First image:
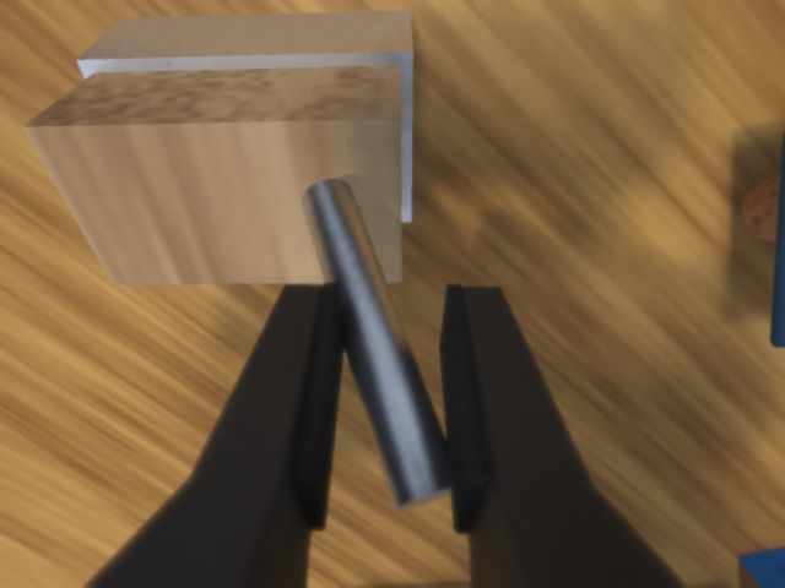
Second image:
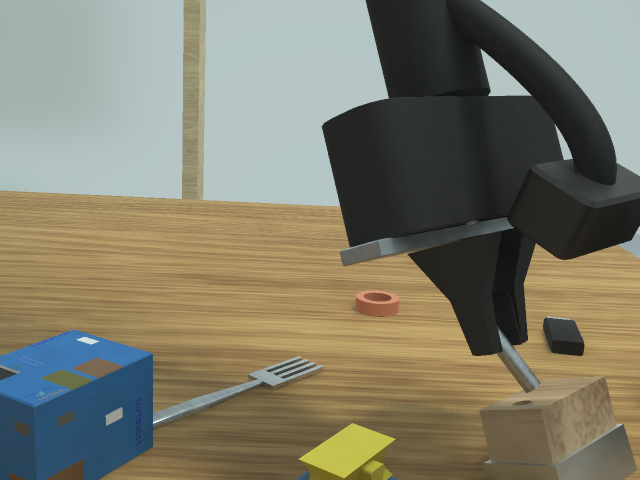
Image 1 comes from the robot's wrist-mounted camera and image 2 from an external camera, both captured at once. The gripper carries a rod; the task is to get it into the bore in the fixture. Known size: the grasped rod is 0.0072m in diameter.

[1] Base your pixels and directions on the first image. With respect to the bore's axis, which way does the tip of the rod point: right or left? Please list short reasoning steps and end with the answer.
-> Tip at (327, 198)
30 mm back along its center line: (396, 403)
If it were straight, that would be at (292, 376)
The difference has a component of 112.5 px right
At about 10.09 px/mm, that's 112.5 / 10.09 = 11.1 mm
Its rear end leans asin(11.1 / 30) = 22° that way, so its tip points left
Answer: left
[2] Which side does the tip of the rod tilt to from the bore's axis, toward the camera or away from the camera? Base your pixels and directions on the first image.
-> toward
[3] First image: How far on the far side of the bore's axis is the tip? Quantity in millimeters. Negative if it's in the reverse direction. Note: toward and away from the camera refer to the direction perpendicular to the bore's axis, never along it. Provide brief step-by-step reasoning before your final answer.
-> The first image: tip at (327, 198), bore at (336, 215)
The second image: tip at (533, 387), bore at (522, 403)
Let g be the gap along the axis, d the offset away from the first image's camera, and s the offset to the right in the first image
s ≈ -1.7 mm
In the first image it looks -2.0 mm out along the axis: 0.57 g + 0.82 d + 0.02 s = -2.0
In the second image it looks 5.3 mm out along the axis: 0.98 g + 0.16 d - 0.13 s = 5.3
Solving: g = 6.3 mm, d = -6.8 mm
Answer: -6.8
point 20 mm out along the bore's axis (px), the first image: (321, 305)
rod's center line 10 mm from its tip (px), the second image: (517, 367)
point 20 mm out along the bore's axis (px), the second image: (511, 354)
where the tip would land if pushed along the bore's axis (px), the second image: (536, 402)
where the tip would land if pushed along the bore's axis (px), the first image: (332, 175)
